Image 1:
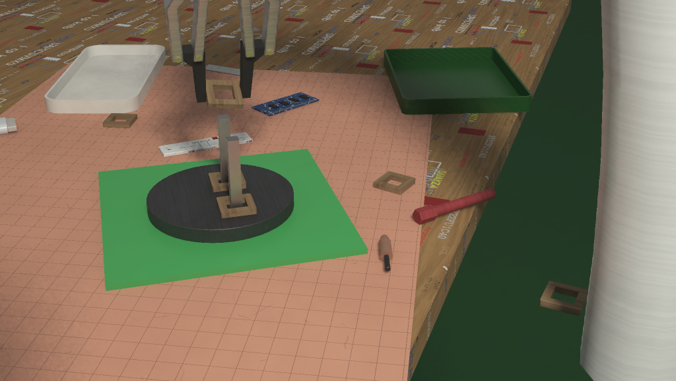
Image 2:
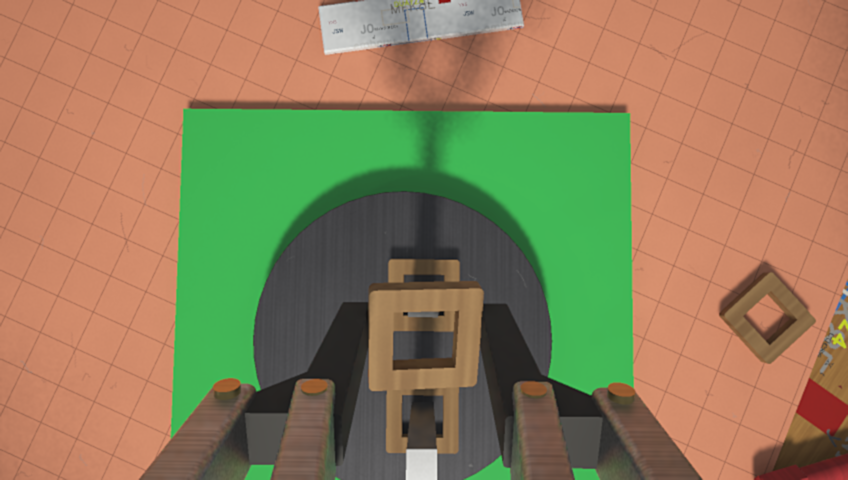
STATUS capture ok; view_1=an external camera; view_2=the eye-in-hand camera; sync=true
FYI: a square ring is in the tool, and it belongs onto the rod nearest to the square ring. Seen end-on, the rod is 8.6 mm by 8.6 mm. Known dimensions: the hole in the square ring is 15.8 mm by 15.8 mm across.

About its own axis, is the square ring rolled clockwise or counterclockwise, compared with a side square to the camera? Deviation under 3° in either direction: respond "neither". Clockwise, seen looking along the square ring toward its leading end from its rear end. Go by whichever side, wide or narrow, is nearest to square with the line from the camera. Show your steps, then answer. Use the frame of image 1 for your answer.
Across its leading end, its midline runs from x=205, y=96 to x=240, y=97
Square to the camera, that would run from x=205, y=92 to x=240, y=100
So it's rolled about 15° counterclockwise
Final answer: counterclockwise
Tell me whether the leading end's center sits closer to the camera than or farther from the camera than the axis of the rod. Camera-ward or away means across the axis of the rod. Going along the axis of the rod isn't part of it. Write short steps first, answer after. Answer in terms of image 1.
Leading end at x=223, y=96, rod at x=223, y=116
Gap along the axis ≈ 19.1 mm
Pushed straight on, it lands at x=224, y=119
Its miss has a component of 3.0 px closer to the camera
Scale that way ≈ 0.47 px/mm
Offset = 3.0 / 0.47 = 6.4 mm
Final answer: closer
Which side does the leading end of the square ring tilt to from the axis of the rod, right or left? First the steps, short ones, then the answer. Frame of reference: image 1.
Leading end at x=223, y=96
10 mm back along its center line: x=224, y=86
If it were straight, that would be at x=222, y=84
The difference has a component of 2.5 px right
At about 1.31 px/mm, that's 2.5 / 1.31 = 1.9 mm
Its rear end leans asin(1.9 / 10) = 11° that way, so its leading end points left
Final answer: left
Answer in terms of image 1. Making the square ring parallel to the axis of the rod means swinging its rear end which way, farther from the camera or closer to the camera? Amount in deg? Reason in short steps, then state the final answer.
If it were straight, the square ring would be seen about 70° from end-on
It's seen about 49° from end-on
Its rear end leans 70 - 49 = 21° closer to the camera, so its leading end points farther from the camera
Final answer: farther, 21°
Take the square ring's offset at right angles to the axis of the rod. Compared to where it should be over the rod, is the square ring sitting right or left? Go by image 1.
right
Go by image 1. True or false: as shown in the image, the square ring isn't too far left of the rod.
True
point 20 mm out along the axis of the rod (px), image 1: x=221, y=92
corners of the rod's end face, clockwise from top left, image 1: x=216, y=115, x=227, y=114, x=229, y=118, x=218, y=119
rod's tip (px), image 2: x=423, y=302
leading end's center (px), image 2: x=422, y=331
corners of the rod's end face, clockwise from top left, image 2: x=408, y=286, x=438, y=287, x=438, y=317, x=408, y=316
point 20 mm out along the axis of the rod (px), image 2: x=423, y=305
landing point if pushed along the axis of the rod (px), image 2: x=423, y=324
